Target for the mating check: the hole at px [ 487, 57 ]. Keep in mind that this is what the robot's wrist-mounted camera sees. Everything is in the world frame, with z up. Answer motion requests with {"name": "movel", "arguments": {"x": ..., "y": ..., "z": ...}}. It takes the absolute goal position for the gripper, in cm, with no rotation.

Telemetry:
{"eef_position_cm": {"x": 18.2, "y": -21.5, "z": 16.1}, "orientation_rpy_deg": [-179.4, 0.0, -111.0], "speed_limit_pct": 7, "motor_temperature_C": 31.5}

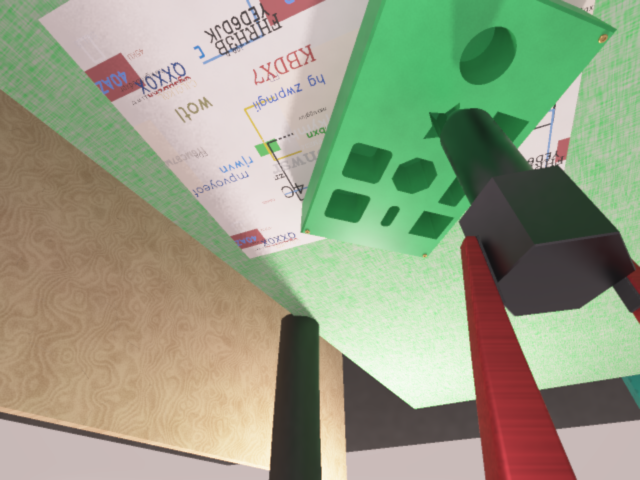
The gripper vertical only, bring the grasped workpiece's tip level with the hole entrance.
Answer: {"name": "movel", "arguments": {"x": 18.2, "y": -21.5, "z": 14.6}}

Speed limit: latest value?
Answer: 7%

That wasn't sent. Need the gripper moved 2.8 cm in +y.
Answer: {"name": "movel", "arguments": {"x": 18.2, "y": -18.7, "z": 16.1}}
